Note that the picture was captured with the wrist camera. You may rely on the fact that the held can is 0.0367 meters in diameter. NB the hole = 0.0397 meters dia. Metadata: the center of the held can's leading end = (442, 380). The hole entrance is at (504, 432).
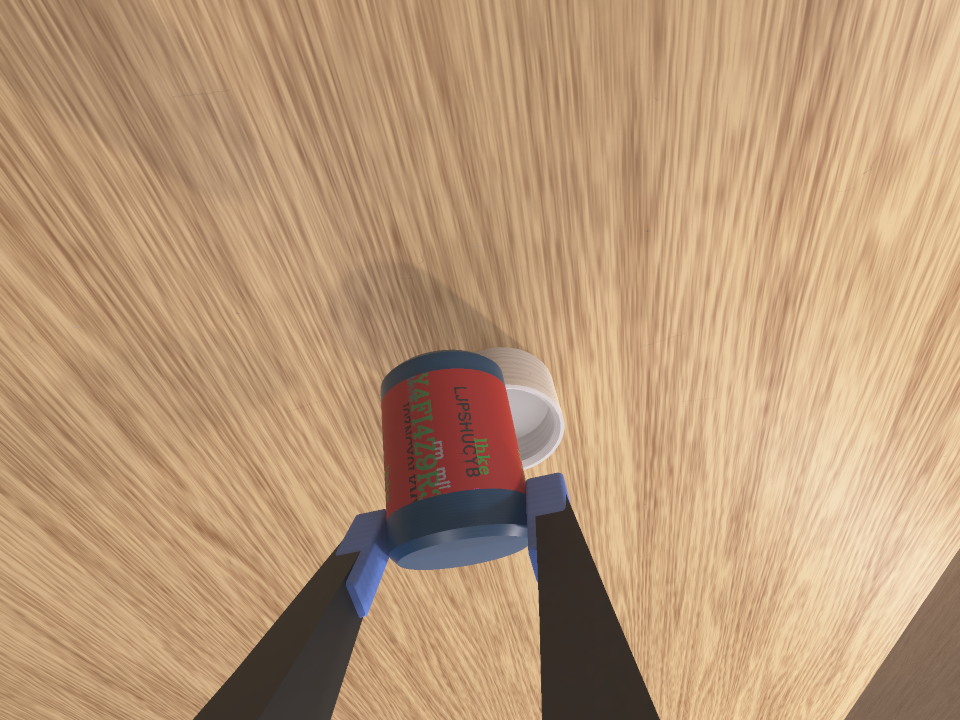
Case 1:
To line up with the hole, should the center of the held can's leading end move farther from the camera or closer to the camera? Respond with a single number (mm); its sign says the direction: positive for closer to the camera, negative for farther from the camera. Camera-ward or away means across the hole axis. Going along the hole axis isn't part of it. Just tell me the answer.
-41

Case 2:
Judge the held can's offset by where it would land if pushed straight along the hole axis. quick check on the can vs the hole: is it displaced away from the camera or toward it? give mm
toward the camera, 41 mm

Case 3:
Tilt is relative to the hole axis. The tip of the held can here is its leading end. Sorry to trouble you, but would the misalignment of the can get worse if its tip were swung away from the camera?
No

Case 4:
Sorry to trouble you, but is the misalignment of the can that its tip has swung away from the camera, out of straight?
No

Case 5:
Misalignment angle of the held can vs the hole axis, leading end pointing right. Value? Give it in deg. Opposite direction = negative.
-6

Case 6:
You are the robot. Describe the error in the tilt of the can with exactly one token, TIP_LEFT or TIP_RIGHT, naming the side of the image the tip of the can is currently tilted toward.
TIP_LEFT

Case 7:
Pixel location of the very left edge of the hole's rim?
(452, 435)

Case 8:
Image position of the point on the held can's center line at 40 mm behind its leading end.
(459, 513)

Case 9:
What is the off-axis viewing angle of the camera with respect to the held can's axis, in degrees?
59°

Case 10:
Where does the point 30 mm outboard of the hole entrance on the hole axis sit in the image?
(511, 495)

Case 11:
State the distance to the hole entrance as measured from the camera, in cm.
18.3 cm

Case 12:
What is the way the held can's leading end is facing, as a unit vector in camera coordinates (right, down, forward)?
[-0.16, -0.83, 0.53]

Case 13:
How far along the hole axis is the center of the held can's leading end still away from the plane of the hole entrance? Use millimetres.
19 mm

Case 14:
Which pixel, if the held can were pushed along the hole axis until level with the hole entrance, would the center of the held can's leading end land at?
(443, 347)

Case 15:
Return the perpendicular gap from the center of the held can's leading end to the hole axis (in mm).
45 mm
